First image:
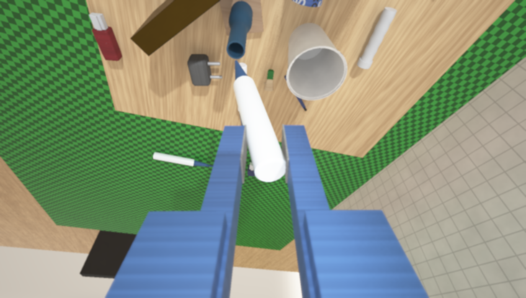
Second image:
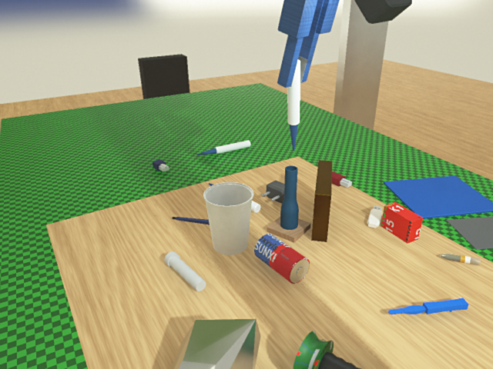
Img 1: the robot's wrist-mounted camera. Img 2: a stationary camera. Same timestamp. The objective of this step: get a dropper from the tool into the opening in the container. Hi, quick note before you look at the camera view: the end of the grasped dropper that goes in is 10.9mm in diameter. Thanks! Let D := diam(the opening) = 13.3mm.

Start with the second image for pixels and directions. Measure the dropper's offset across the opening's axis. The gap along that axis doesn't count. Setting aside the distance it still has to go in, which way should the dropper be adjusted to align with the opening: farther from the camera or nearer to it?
Farther
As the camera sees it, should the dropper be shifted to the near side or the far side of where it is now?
the far side
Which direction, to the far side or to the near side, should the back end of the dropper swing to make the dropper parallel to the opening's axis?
Far side
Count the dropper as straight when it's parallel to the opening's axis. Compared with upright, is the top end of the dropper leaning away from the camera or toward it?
toward
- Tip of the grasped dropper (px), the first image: (236, 61)
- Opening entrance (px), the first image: (235, 50)
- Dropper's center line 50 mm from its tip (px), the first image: (246, 93)
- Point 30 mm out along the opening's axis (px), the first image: (232, 68)
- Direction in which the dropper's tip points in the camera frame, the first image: [-0.21, -0.66, 0.72]
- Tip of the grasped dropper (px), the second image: (293, 150)
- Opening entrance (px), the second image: (291, 168)
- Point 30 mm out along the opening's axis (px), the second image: (292, 146)
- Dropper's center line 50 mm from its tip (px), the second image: (293, 114)
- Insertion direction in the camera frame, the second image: [0.01, 0.89, 0.46]
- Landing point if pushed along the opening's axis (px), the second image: (292, 169)
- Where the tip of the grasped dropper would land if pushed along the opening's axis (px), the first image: (238, 45)
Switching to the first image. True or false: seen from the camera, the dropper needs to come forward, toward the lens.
False
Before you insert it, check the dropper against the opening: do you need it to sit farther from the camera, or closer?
Farther
